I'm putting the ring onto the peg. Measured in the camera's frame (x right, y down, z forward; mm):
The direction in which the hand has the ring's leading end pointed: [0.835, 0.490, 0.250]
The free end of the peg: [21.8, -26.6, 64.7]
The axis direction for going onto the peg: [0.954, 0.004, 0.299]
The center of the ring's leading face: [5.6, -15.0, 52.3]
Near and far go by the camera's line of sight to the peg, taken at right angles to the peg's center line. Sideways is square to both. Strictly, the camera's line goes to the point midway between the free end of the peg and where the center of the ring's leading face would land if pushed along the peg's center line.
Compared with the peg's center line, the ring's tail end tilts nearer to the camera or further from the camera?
Further

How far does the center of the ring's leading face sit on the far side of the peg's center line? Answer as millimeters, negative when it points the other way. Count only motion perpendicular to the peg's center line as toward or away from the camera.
-10.8

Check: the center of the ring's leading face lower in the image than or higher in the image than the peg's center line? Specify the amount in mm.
Lower, 8.3 mm

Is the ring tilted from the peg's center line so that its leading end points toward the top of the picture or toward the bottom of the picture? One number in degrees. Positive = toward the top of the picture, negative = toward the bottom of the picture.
-27
